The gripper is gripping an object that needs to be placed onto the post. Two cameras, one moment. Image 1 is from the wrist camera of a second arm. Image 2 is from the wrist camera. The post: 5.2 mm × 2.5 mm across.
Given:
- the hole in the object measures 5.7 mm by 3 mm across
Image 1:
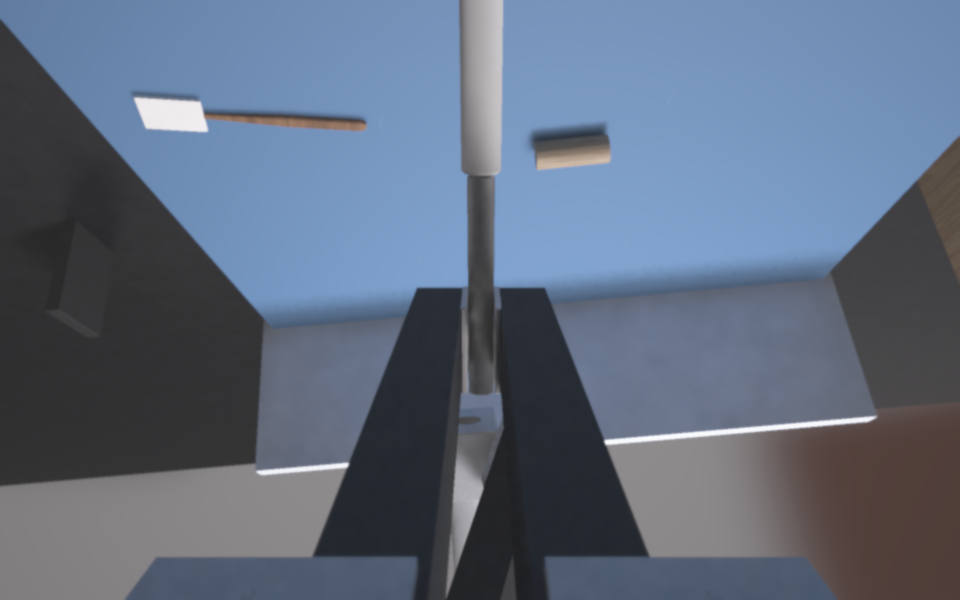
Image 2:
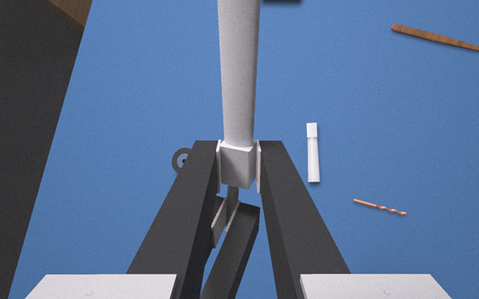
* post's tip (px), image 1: (481, 393)
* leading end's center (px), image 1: (468, 420)
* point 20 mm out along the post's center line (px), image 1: (481, 468)
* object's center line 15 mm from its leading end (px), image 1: (472, 475)
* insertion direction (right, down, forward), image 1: [0.00, -0.91, -0.42]
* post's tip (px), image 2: (233, 185)
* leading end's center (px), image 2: (238, 180)
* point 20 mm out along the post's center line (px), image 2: (235, 146)
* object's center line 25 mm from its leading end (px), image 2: (238, 126)
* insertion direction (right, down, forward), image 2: [-0.05, 0.83, 0.55]
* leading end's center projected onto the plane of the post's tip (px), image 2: (237, 190)
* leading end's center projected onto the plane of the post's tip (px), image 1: (467, 399)
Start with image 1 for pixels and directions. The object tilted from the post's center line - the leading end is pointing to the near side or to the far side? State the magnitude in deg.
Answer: 0.7 degrees to the near side
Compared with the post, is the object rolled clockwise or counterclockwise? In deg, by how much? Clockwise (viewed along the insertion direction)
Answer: 2.8 degrees clockwise
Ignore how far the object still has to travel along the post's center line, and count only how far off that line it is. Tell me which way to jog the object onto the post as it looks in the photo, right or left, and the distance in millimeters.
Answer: Right, 2.8 millimeters
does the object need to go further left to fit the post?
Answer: no
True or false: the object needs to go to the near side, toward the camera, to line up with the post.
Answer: False
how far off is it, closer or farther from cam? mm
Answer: closer, 2.1 mm
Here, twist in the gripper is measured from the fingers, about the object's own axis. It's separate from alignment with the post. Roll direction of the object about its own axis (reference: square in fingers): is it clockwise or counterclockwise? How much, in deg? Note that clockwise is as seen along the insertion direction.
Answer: 21.3 degrees clockwise
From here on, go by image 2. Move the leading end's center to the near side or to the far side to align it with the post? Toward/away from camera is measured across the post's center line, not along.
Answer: far side
